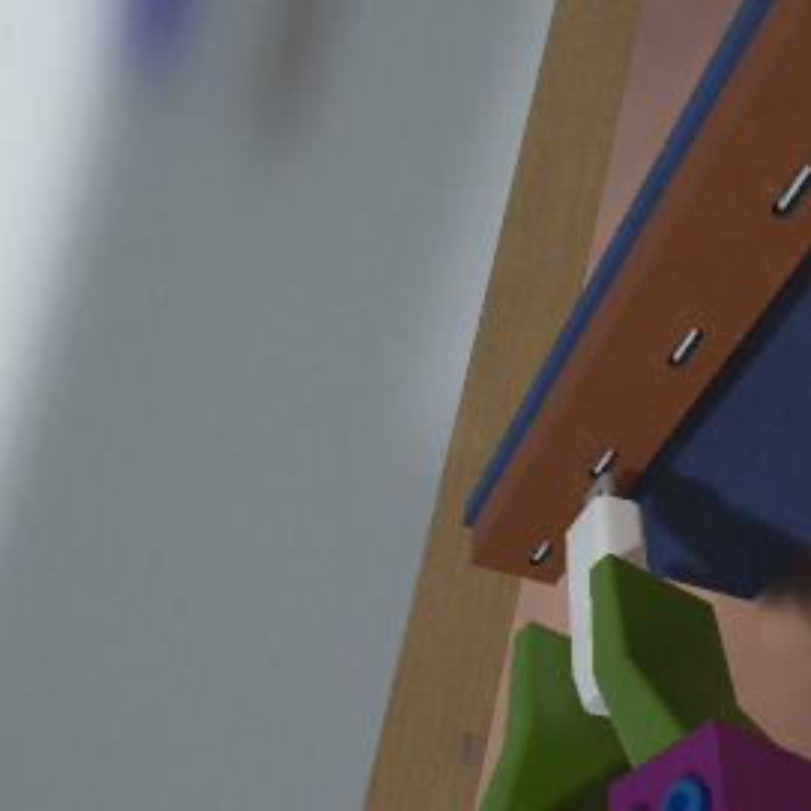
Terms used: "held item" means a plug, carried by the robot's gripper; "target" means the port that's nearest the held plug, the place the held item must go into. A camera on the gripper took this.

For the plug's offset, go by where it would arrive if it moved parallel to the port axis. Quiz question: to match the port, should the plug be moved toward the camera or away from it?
Away from it
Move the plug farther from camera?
Yes
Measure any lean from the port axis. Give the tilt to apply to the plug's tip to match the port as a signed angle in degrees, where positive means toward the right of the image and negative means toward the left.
+4°
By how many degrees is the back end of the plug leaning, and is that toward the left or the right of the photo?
4°, toward the right.
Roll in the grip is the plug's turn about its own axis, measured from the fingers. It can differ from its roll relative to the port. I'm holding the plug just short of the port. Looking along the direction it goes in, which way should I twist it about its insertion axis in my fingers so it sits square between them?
Clockwise
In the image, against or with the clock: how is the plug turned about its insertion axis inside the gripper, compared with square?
against the clock
